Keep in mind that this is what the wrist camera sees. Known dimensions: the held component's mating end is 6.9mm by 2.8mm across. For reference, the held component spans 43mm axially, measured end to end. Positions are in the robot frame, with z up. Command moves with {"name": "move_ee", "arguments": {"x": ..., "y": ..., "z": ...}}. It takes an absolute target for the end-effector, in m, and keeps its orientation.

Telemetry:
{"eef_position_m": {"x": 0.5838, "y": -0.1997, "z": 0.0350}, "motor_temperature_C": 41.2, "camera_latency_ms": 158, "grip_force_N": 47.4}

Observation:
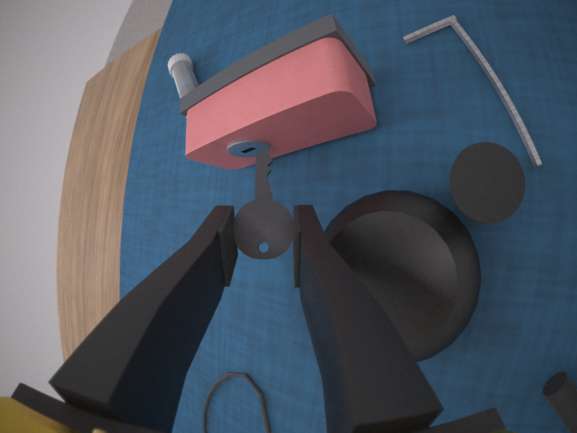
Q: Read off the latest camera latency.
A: 158 ms

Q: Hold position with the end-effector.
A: {"name": "move_ee", "arguments": {"x": 0.5838, "y": -0.1997, "z": 0.0350}}
